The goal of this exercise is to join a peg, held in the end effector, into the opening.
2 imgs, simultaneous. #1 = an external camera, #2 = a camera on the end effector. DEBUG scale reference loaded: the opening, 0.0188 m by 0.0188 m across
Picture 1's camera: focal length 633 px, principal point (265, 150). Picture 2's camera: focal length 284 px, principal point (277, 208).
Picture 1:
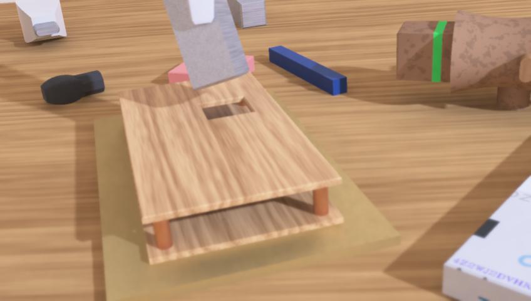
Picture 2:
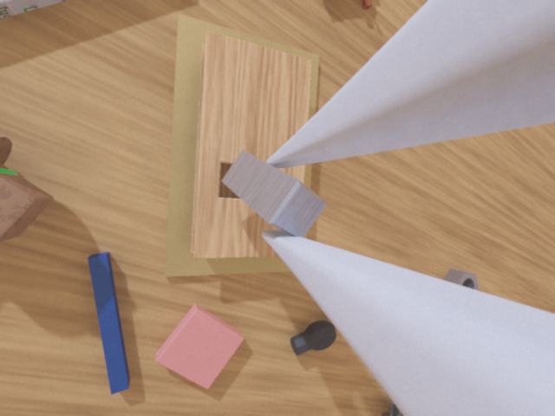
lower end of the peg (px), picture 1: (223, 81)
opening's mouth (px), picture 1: (225, 107)
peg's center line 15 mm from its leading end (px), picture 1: (210, 45)
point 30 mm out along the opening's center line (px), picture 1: (218, 35)
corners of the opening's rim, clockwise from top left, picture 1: (199, 103), (242, 96), (253, 111), (207, 119)
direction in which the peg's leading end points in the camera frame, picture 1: [0.31, 0.94, 0.15]
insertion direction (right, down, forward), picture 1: [0.08, 0.90, 0.42]
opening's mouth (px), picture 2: (237, 181)
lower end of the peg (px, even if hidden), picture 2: (244, 174)
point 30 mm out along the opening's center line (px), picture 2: (254, 179)
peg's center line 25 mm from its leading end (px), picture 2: (267, 190)
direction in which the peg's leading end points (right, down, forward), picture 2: [-0.49, -0.37, 0.79]
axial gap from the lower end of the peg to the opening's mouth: 12 mm
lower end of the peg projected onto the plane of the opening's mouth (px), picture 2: (238, 175)
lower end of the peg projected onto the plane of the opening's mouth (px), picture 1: (226, 110)
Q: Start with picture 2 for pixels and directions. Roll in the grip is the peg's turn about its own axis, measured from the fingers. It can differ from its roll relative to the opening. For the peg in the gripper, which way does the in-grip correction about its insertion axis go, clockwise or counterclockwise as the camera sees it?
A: counterclockwise
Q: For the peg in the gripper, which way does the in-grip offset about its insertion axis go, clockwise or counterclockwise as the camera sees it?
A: clockwise
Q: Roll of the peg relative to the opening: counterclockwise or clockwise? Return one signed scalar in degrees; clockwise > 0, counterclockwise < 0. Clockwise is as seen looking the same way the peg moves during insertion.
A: +27
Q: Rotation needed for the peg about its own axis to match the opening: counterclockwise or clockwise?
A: counterclockwise
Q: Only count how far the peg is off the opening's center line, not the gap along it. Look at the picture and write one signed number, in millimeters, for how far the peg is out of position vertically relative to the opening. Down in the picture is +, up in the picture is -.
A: -3 mm
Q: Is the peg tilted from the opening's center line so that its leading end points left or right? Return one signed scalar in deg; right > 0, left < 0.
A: -8
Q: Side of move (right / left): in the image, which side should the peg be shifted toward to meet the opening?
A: Left
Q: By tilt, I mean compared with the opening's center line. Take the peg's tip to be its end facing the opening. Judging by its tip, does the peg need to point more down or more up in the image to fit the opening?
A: down
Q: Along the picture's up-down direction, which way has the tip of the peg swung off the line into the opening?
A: Upward
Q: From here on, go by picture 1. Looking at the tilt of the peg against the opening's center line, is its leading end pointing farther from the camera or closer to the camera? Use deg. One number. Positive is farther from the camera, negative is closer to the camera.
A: -17
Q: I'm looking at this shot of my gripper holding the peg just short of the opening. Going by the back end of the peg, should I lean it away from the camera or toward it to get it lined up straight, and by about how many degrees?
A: Toward the camera, 17°
